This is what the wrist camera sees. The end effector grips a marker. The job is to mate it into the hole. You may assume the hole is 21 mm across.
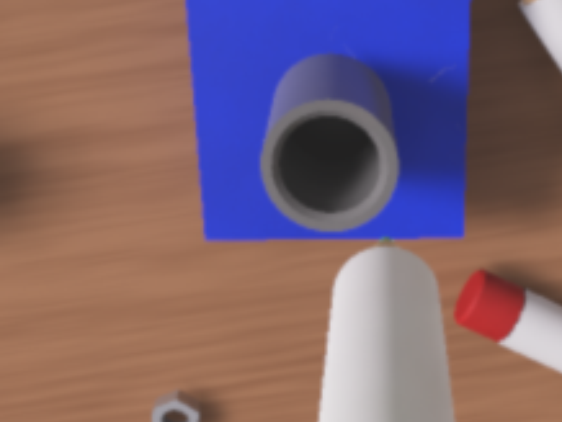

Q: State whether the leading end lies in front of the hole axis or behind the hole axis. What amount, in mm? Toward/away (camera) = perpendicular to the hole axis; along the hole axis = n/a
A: 5.1 mm behind
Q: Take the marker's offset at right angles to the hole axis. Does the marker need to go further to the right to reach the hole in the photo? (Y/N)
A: N
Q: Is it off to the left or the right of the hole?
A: right
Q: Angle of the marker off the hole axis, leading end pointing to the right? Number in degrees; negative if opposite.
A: 2
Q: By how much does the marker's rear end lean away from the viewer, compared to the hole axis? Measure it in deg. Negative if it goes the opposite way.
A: -3
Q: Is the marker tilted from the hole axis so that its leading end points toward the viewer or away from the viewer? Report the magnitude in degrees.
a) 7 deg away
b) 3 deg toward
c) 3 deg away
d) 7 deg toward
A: c
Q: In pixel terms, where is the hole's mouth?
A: (329, 167)
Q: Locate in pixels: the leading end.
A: (386, 240)
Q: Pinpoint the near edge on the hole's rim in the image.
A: (328, 117)
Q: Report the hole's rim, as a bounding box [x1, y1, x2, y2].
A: [278, 117, 380, 215]
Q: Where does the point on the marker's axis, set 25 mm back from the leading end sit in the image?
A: (386, 288)
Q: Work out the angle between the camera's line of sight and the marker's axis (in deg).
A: 18
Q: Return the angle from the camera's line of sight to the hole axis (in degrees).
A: 17
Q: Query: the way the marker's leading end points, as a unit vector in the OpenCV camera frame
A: [-0.06, -0.40, 0.91]
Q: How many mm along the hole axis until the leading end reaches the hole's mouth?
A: 29.3 mm
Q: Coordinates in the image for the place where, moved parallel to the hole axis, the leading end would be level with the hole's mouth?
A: (381, 190)
